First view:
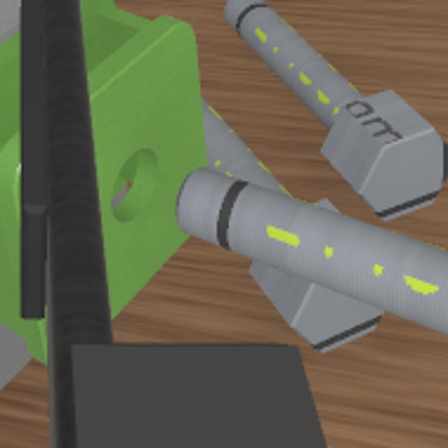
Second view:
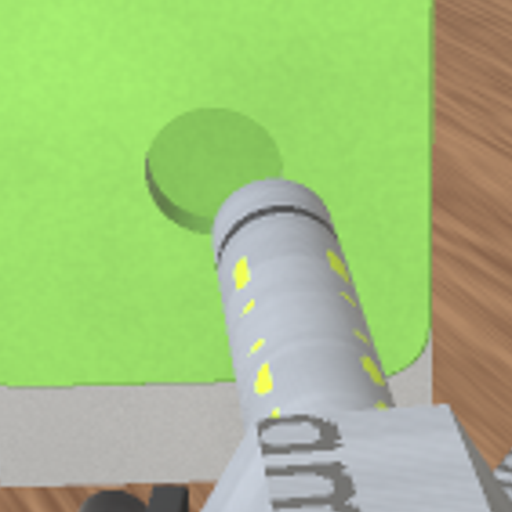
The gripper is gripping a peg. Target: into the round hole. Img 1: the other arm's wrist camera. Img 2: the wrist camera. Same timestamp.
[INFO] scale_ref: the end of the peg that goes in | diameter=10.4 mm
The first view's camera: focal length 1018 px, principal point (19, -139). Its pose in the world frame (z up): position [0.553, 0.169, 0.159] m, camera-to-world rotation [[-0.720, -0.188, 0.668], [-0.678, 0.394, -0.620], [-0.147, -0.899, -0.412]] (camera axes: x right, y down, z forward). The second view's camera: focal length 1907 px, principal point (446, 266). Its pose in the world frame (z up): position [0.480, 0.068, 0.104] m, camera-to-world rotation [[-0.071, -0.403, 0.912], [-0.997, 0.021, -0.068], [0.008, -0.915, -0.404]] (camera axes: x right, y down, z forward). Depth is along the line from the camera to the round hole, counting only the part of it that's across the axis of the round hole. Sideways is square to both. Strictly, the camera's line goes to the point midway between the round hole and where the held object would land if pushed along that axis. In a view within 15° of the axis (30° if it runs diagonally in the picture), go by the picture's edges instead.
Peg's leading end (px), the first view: (189, 197)
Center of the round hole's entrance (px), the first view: (135, 185)
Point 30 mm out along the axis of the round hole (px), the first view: (307, 271)
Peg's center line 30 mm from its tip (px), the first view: (378, 266)
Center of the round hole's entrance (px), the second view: (214, 172)
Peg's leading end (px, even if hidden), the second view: (272, 231)
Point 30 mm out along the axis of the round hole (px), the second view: (197, 316)
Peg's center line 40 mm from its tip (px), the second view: (325, 442)
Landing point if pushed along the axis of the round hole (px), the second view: (272, 203)
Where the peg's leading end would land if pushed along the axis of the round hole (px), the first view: (156, 181)
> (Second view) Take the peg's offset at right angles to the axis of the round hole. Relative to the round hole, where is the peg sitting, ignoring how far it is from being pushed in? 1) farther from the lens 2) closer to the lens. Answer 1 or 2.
1
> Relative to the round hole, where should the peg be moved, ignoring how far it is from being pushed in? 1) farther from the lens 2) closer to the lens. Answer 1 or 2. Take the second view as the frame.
2
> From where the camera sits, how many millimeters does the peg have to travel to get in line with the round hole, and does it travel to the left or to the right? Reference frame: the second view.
5 mm, to the left
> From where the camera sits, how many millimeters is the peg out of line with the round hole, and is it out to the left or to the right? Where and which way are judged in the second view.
5 mm, to the right
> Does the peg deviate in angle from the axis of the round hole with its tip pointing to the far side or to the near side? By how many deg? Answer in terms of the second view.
Far side, 2 degrees
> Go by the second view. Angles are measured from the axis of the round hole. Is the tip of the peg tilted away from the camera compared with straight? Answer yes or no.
yes
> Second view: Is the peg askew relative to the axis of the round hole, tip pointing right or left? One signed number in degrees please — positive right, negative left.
-6
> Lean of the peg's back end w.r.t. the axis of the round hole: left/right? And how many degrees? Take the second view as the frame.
Right, 6 degrees
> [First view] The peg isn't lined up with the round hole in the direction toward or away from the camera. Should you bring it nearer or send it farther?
Nearer
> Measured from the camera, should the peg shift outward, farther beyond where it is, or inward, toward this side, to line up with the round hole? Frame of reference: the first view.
Inward
